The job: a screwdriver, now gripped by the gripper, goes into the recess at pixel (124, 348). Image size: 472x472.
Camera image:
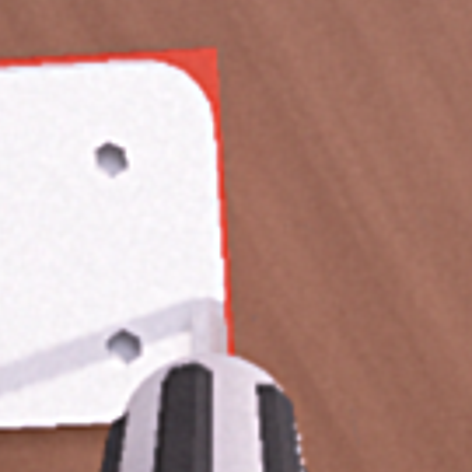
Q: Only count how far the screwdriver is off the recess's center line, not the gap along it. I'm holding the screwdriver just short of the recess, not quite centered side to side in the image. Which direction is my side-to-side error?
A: Rightward.
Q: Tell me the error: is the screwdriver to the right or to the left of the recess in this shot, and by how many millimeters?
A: To the right, 12.2 millimeters
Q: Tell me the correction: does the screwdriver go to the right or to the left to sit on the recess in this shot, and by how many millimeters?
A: To the left, 12.2 millimeters
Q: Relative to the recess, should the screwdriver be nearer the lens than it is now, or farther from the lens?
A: Farther
